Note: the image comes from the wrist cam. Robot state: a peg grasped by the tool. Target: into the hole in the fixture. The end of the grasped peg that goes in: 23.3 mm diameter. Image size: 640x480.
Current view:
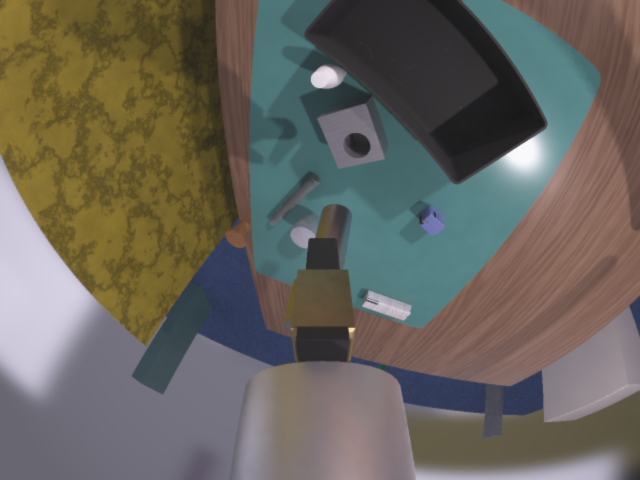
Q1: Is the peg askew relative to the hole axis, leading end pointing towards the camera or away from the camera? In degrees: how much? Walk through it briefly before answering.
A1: Leading end at (336, 214)
10 mm back along its center line: (334, 224)
If it were straight, that would be at (333, 222)
The difference has a component of 1.7 px away from the camera
At about 1.03 px/mm, that's 1.7 / 1.03 = 1.7 mm
Its back end leans asin(1.7 / 10) = 10° that way, so its leading end points towards the camera
Answer: towards, 10°
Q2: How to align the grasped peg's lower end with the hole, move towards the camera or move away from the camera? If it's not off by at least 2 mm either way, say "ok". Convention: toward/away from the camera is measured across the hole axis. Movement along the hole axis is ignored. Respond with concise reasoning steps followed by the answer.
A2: Leading end at (336, 214), hole at (356, 145)
Gap along the axis ≈ 68.2 mm
Pushed straight in, it lands at (354, 173)
Its miss has a component of 25.9 px away from the camera
Scale that way ≈ 0.94 px/mm
Offset = 25.9 / 0.94 = 27.6 mm
Answer: towards
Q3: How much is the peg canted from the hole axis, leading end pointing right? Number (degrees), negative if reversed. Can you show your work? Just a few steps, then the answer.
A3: Leading end at (336, 214)
10 mm back along its center line: (334, 224)
If it were straight, that would be at (333, 222)
The difference has a component of 2.3 px right
At about 1.38 px/mm, that's 2.3 / 1.38 = 1.7 mm
Its back end leans asin(1.7 / 10) = 10° that way, so its leading end points left
Answer: -10
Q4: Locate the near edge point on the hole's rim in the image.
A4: (362, 134)
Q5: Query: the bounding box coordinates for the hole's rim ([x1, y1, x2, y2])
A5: [343, 132, 370, 158]
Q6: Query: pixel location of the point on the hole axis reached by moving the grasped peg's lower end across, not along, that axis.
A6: (337, 180)
